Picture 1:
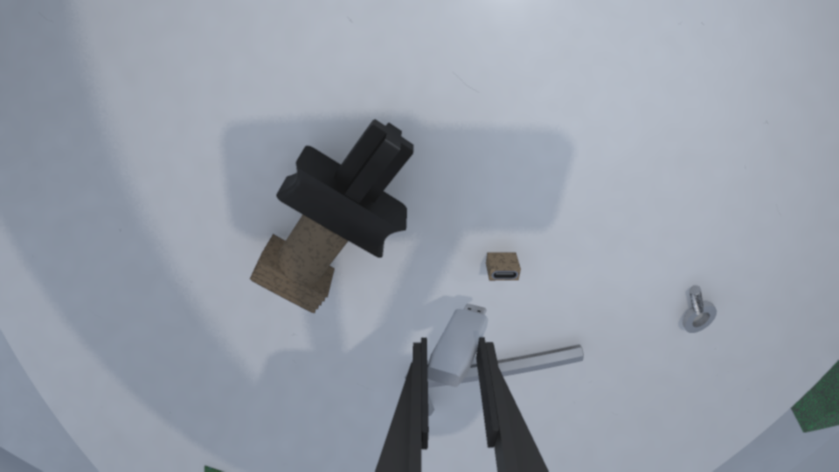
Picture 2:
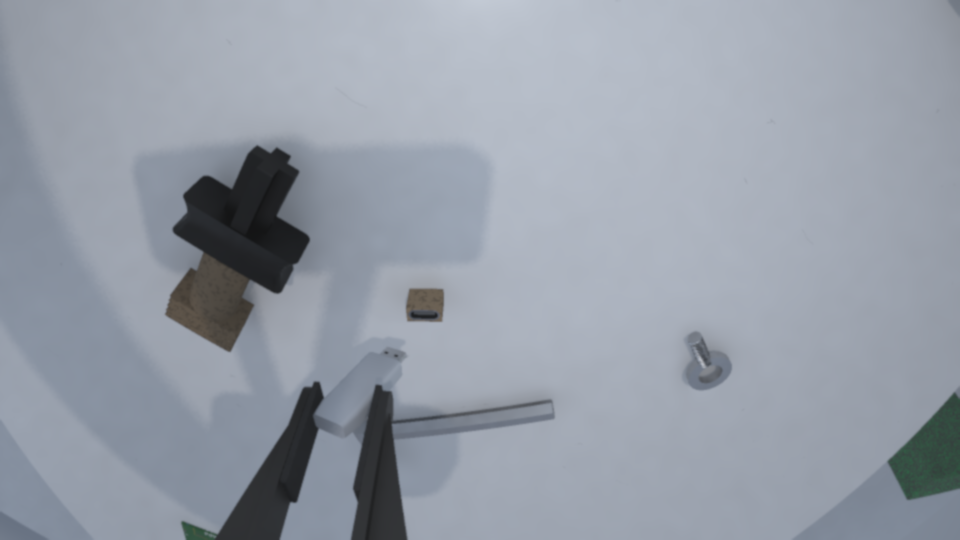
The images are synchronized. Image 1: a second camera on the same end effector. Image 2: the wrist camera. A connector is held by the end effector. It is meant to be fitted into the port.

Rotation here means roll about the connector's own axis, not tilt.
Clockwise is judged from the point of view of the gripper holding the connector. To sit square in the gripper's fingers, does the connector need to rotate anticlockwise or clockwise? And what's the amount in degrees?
anticlockwise, 1.5 degrees
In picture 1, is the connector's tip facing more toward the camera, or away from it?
away
